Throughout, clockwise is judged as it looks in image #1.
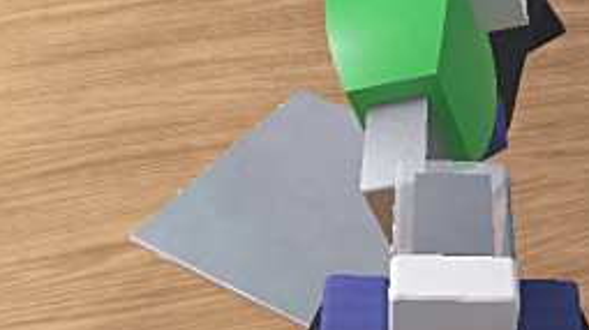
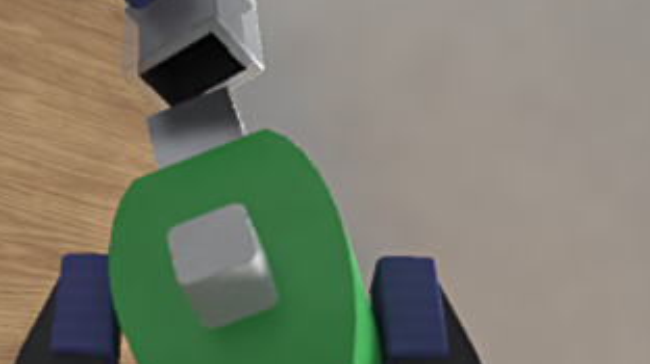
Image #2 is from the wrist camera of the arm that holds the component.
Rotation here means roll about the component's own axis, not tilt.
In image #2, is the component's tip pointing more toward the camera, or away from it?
Away
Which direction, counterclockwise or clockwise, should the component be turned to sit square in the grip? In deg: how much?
18.9° counterclockwise
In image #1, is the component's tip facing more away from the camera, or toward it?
Toward
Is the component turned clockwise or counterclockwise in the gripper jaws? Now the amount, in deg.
18.9° clockwise
